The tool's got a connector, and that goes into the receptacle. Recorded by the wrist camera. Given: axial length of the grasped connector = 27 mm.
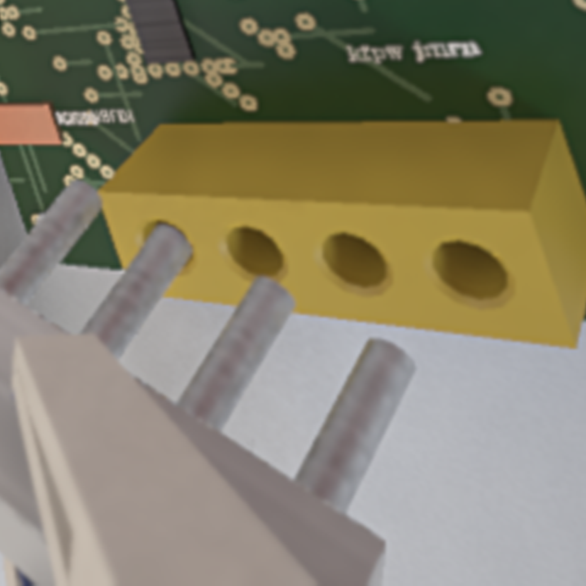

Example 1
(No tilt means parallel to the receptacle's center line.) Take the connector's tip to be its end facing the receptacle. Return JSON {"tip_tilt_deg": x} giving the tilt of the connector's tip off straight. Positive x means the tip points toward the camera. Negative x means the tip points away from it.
{"tip_tilt_deg": 19}
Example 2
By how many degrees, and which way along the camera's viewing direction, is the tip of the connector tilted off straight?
19° toward the camera
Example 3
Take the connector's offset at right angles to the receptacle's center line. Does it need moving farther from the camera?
Yes.
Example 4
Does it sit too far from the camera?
No.
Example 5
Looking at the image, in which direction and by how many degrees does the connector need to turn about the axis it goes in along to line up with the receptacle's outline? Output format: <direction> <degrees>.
counterclockwise 24
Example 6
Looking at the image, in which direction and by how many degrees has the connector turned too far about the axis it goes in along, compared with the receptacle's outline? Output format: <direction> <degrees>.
clockwise 24
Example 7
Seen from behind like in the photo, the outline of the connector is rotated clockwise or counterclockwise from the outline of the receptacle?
clockwise
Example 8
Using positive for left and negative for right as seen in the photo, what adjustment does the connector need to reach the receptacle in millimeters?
-4.2 mm
